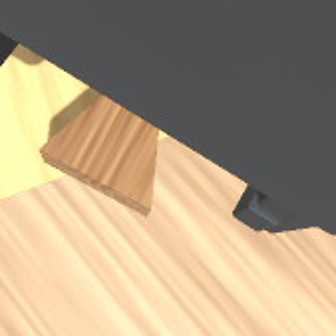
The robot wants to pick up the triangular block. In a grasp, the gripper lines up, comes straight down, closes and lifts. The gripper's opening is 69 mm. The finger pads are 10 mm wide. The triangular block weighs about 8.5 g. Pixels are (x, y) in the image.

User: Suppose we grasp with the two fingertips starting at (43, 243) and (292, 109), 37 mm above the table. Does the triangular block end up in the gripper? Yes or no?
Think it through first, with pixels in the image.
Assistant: Way in: clear.
Between the pads: nothing. They close 20 mm short of it.
Answer: No
